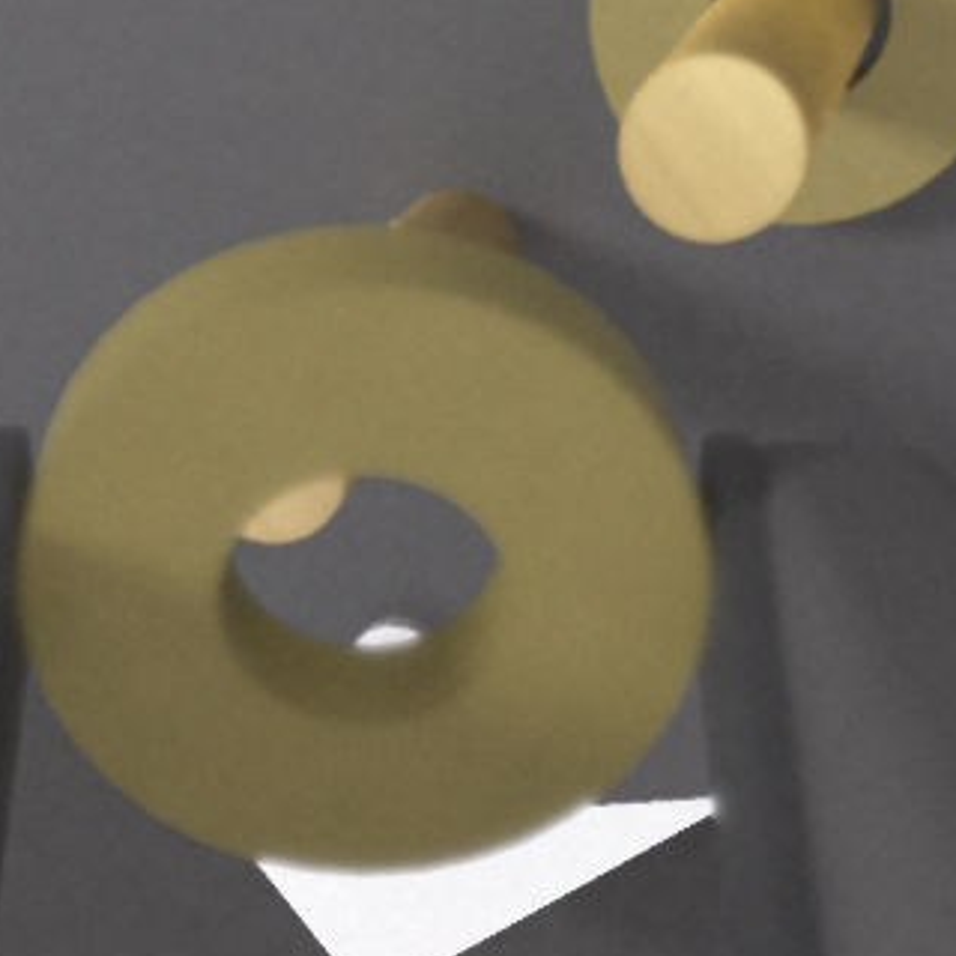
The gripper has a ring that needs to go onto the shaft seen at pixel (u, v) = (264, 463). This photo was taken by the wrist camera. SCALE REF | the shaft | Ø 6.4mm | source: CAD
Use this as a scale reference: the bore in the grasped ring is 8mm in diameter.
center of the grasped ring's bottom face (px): [364, 528]
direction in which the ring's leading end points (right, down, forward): [0.01, -0.54, 0.84]
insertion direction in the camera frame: [0.27, -0.40, 0.87]
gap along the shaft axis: 21.1 mm
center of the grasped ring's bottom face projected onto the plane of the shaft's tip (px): [520, 321]
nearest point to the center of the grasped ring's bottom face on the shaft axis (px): [57, 691]
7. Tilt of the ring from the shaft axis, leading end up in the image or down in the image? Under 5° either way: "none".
up
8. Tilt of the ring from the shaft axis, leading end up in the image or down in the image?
up
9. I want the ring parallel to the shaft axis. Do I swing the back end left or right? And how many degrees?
15° left
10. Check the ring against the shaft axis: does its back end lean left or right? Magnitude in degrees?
15° right
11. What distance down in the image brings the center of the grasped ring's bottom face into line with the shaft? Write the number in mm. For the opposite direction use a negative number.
6.5
